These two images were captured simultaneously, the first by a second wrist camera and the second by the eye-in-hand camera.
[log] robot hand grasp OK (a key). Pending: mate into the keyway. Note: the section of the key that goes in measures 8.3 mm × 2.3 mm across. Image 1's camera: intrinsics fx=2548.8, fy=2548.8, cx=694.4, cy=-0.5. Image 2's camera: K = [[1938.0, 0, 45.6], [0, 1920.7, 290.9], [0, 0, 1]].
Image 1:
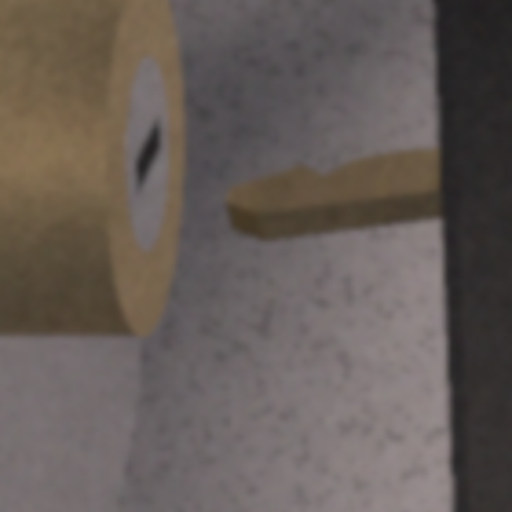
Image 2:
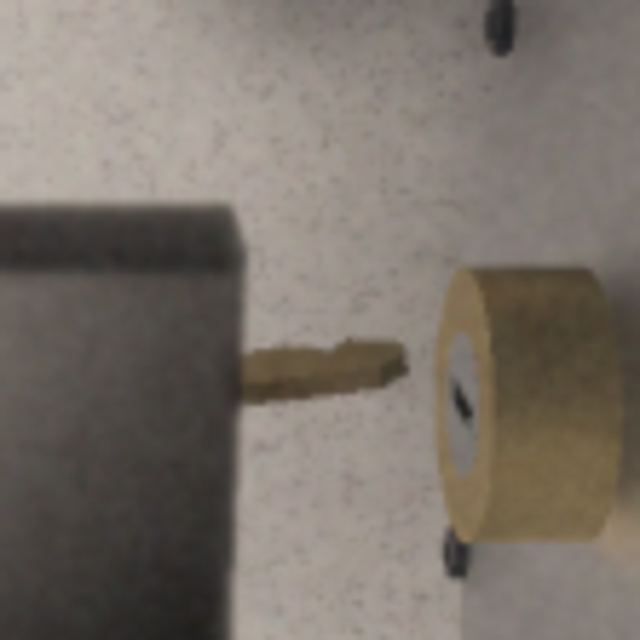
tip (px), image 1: [230, 208]
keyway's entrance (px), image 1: [147, 153]
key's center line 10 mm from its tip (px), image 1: [363, 191]
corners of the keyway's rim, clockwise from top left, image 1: [158, 113], [160, 146], [137, 195], [134, 161]
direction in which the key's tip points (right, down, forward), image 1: [-0.99, 0.13, 0.05]
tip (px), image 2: [405, 357]
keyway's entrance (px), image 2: [462, 404]
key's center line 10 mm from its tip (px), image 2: [301, 370]
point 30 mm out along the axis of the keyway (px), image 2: [150, 404]
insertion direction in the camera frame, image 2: [1.00, 0.00, 0.00]
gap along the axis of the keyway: 6 mm
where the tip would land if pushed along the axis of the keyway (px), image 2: [464, 357]
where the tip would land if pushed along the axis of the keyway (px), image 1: [154, 208]

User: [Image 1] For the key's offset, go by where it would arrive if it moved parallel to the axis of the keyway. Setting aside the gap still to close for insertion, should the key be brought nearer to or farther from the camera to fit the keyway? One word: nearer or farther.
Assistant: nearer

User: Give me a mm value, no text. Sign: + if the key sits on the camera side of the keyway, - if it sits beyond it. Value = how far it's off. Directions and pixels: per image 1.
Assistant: -2

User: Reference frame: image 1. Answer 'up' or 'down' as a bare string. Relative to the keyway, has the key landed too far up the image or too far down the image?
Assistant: down

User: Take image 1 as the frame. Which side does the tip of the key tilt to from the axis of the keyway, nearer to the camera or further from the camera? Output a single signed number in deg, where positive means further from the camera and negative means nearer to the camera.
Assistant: 3

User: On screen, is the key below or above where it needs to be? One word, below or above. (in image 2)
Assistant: above

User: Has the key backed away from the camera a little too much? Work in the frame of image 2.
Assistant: No

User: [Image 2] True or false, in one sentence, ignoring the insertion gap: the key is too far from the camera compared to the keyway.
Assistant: False, it is not too far from the camera.
